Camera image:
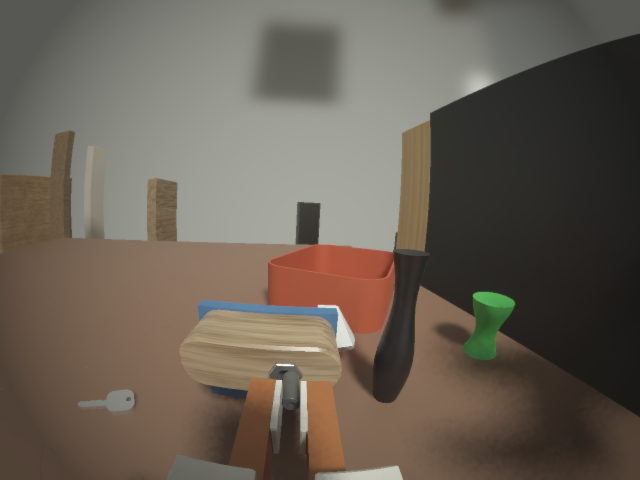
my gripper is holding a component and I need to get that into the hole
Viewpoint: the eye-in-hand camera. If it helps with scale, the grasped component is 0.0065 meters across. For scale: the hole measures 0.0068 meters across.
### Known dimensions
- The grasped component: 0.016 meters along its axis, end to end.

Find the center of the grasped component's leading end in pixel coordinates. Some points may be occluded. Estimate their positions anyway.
[290, 377]
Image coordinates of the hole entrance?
[285, 376]
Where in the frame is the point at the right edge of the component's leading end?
[298, 377]
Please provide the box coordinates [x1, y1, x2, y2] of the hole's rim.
[277, 370, 293, 382]
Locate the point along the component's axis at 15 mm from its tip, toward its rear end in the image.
[291, 402]
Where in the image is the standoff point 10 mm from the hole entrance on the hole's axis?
[283, 392]
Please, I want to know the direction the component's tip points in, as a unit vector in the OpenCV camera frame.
[-0.11, -0.15, 0.98]
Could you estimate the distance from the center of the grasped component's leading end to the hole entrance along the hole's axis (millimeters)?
0 mm
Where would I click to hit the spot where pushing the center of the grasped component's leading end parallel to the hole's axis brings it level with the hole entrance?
[290, 376]
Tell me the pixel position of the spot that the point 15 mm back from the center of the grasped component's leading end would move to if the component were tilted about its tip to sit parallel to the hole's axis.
[289, 402]
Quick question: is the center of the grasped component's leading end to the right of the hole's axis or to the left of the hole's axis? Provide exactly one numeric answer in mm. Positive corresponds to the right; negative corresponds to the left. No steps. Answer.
2
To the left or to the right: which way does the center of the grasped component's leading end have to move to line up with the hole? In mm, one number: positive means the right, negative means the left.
-2
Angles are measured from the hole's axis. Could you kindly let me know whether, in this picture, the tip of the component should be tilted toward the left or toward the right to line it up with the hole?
The tip should be tilted toward the right.
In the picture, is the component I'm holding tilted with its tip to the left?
Yes
